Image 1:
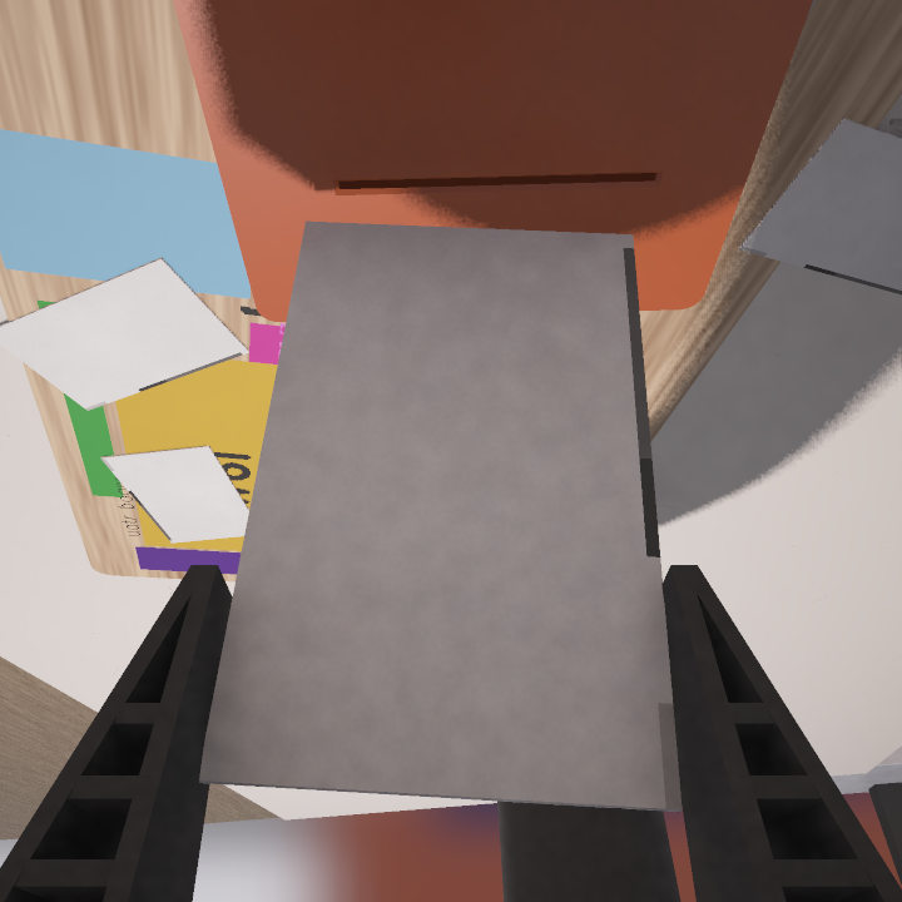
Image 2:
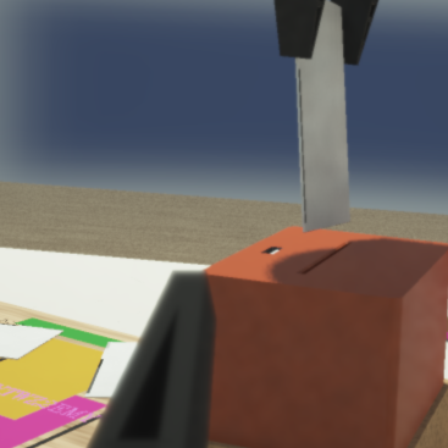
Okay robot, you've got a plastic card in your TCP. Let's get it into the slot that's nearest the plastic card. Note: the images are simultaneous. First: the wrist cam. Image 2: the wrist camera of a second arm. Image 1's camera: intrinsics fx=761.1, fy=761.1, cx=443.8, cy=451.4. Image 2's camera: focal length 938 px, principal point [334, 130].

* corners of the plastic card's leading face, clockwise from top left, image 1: [314, 220], [624, 233], [623, 237], [314, 224]
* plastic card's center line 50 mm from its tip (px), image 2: [322, 92]

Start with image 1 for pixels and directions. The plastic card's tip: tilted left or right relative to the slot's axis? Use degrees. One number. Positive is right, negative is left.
6.7

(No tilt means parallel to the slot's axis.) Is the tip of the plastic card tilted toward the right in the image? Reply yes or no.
yes

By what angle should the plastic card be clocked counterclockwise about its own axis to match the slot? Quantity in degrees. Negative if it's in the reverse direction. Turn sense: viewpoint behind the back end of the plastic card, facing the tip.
0.0
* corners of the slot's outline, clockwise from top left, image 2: [299, 272], [345, 242], [349, 243], [304, 273]

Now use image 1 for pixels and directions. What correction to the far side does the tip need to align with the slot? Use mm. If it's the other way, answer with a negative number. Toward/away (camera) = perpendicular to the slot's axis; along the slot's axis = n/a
-0.8
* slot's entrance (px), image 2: [326, 256]
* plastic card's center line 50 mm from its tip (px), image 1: [453, 503]
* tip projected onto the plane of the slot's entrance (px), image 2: [327, 253]
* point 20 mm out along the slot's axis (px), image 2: [329, 202]

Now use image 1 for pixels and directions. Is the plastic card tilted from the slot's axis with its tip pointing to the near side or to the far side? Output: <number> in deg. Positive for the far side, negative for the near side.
-6.4

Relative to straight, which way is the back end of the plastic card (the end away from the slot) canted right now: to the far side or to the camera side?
Far side
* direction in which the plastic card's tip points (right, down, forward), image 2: [0.04, 1.00, -0.04]
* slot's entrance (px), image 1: [498, 183]
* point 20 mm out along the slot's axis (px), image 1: [509, 261]
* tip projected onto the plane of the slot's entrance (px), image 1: [464, 192]
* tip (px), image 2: [328, 227]

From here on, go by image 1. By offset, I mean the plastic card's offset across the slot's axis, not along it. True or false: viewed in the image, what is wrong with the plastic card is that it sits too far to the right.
False

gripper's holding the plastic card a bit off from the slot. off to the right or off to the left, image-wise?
to the left
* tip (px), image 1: [468, 228]
